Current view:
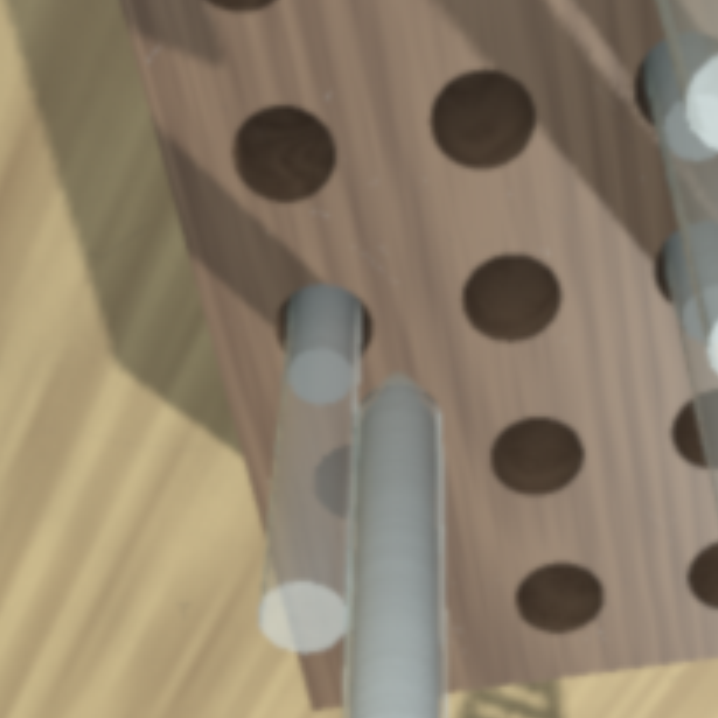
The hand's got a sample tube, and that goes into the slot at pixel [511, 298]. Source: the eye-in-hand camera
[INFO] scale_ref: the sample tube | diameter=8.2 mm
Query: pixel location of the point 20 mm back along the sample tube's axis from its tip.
(397, 497)
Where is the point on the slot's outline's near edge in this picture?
(510, 253)
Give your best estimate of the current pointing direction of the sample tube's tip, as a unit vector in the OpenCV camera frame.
[0.03, -0.62, 0.78]
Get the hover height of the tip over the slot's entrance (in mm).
28.8
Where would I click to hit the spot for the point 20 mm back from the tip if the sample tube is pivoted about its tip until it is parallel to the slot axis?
(397, 497)
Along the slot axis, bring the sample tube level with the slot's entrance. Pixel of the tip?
(400, 243)
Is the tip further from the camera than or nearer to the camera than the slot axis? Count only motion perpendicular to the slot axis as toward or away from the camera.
Nearer
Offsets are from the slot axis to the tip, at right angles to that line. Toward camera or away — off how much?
7.4 mm toward the camera.
